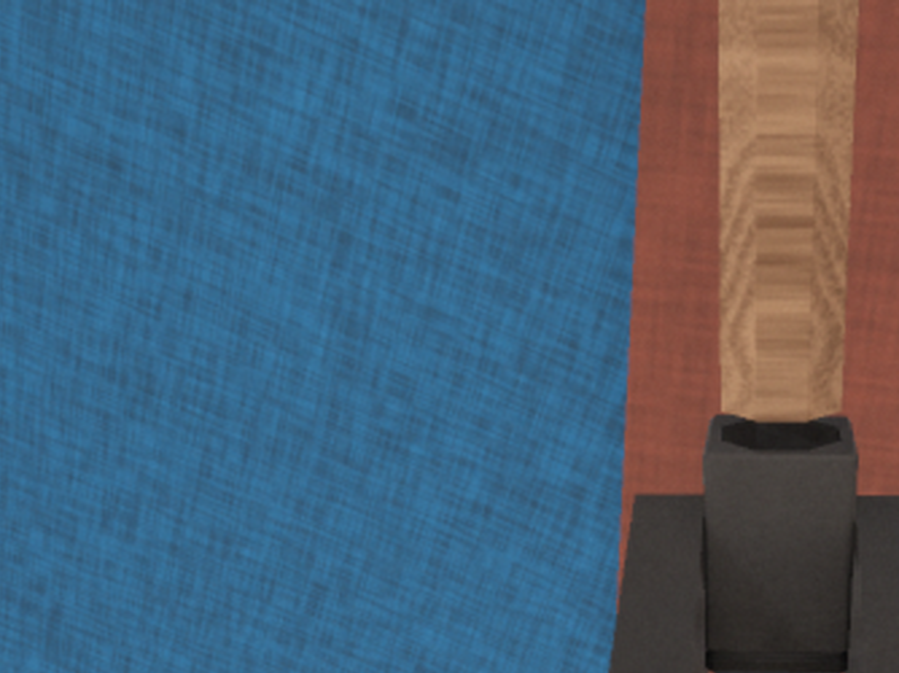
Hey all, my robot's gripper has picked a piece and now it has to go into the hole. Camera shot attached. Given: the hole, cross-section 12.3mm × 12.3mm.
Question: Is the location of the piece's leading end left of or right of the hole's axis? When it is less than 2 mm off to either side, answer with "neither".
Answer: neither
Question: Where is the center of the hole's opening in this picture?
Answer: [780, 433]
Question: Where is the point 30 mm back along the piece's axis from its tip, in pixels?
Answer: [786, 78]
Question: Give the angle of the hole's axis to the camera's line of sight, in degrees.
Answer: 74.0 deg
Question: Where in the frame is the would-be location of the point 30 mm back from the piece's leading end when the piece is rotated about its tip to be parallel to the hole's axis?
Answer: [786, 78]
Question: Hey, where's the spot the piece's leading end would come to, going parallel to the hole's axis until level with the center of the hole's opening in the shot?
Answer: [780, 433]
